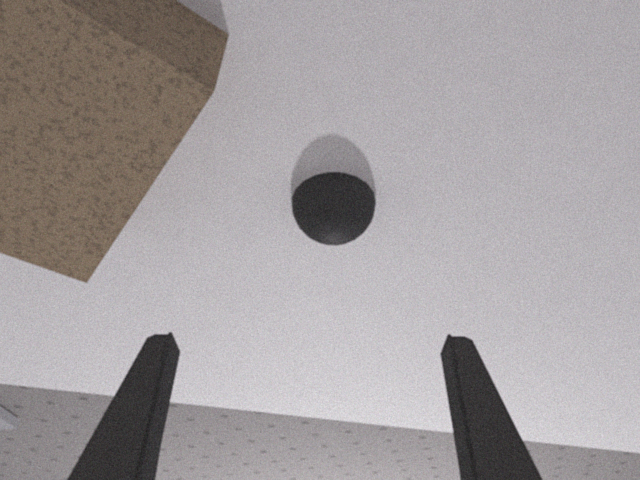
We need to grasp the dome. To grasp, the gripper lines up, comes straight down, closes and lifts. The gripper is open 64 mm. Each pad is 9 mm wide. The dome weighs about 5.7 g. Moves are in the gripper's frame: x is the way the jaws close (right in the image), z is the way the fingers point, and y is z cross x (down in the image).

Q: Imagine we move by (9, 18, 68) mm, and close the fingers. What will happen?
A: The fingers miss it, and close on air.
